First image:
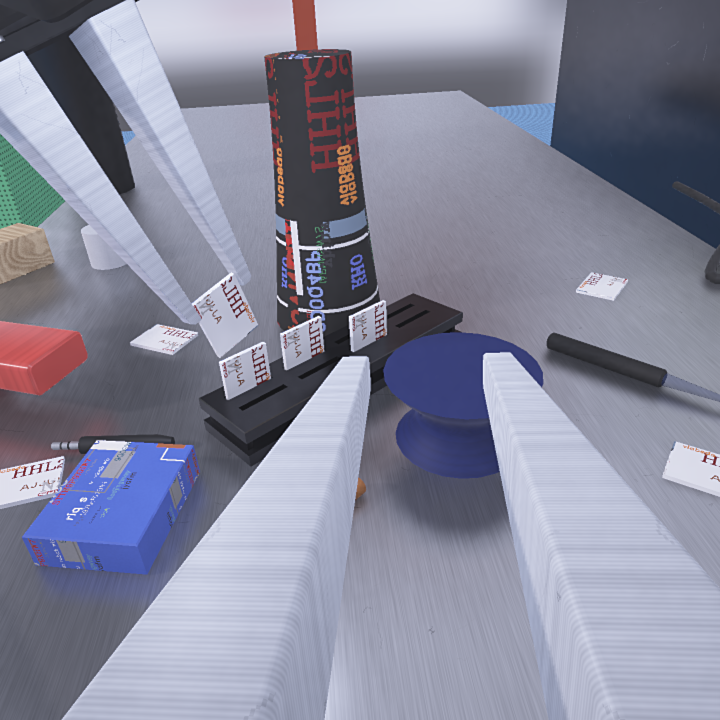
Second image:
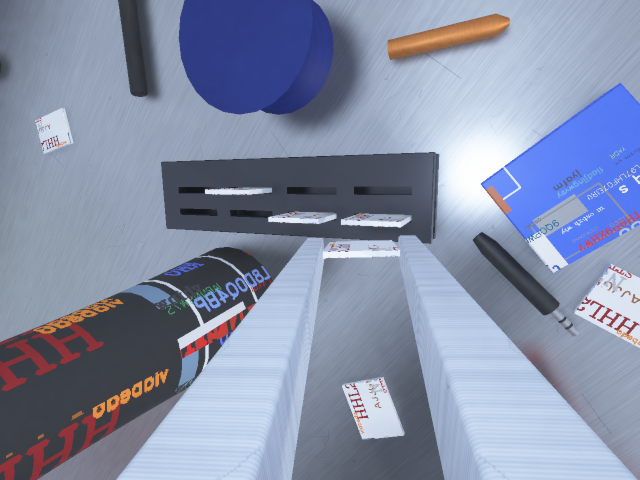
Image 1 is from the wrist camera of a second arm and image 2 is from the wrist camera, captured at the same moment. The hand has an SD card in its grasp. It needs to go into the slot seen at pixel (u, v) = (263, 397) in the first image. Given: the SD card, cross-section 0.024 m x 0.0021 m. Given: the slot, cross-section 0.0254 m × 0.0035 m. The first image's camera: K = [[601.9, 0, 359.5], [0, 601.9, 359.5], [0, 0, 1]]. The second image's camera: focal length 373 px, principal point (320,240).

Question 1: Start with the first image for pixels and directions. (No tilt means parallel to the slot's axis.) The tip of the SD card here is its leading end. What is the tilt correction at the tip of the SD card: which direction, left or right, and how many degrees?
Left, 13°

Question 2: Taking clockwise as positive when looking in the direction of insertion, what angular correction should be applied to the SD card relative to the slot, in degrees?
2°

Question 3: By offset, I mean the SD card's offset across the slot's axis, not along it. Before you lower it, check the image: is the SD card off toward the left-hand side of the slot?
Yes

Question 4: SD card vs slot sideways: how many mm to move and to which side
7 mm, right

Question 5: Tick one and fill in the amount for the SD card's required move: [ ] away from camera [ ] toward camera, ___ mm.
Toward camera, 19 mm

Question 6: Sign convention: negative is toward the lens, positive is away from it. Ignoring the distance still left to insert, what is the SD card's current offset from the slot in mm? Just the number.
19

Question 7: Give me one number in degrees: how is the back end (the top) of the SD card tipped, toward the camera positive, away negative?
+13°

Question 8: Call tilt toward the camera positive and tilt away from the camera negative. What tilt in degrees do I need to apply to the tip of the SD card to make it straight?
+13°
